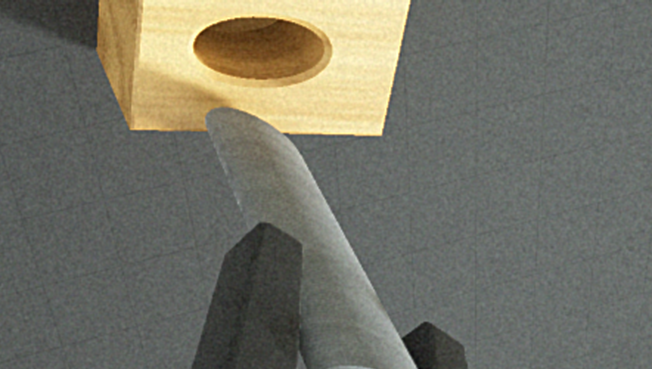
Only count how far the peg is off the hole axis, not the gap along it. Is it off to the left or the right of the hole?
left
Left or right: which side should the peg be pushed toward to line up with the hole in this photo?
right
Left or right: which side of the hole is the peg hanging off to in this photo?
left
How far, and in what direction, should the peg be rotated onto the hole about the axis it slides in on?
31.0 degrees counterclockwise
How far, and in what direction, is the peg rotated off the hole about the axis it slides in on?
31.0 degrees clockwise
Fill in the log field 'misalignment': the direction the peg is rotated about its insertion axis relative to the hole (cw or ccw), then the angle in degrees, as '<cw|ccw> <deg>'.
cw 31.0
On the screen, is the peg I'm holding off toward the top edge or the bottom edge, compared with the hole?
bottom
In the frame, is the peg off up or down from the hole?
down
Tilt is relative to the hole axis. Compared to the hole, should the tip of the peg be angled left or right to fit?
Left.
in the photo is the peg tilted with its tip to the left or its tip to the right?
right
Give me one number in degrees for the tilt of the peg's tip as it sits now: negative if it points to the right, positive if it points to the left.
-3.2°
